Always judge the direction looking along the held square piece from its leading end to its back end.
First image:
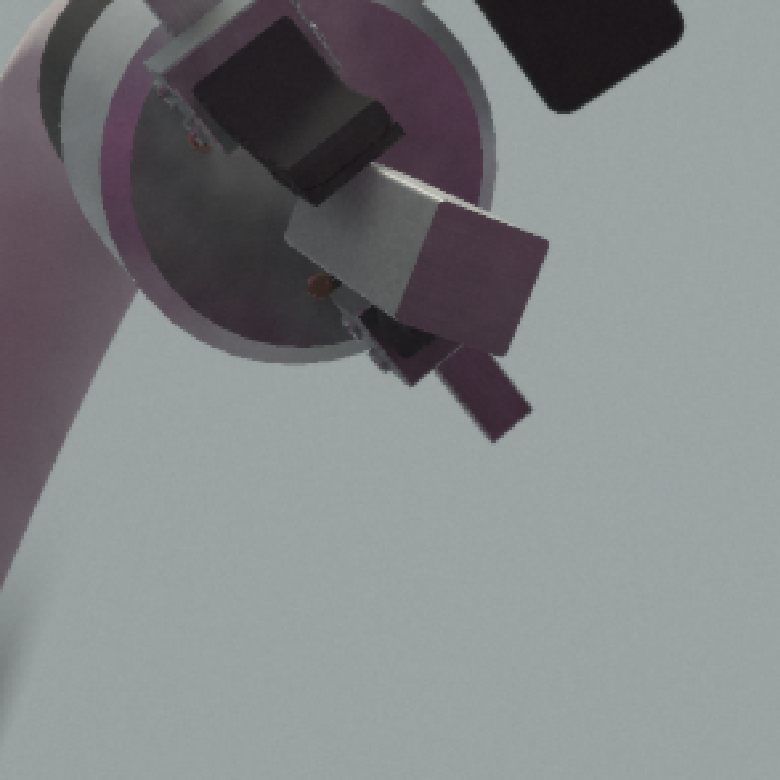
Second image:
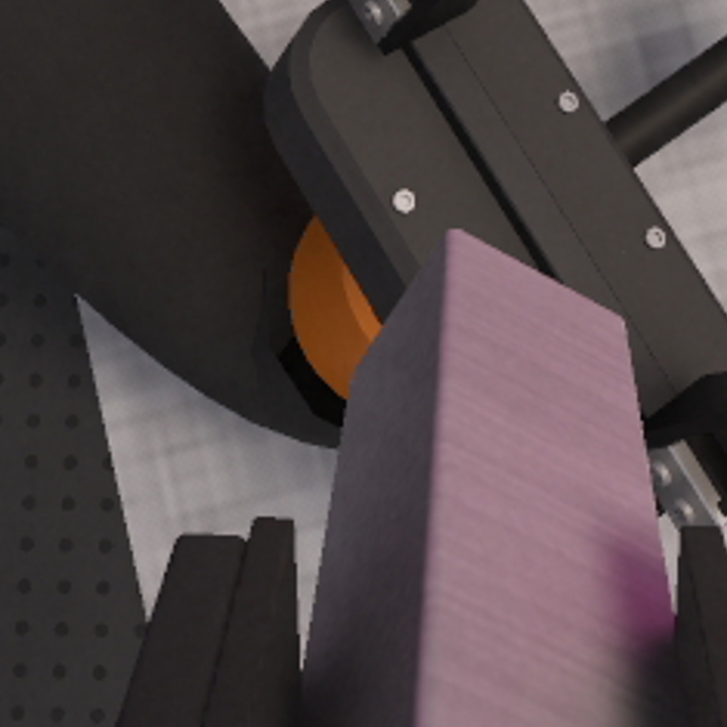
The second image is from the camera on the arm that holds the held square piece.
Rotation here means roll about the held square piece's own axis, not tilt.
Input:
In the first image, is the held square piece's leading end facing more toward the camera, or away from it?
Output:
Toward
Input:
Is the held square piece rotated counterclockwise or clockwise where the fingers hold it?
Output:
Counterclockwise
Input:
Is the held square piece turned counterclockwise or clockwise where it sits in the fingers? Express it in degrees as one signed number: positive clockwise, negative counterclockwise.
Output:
-31
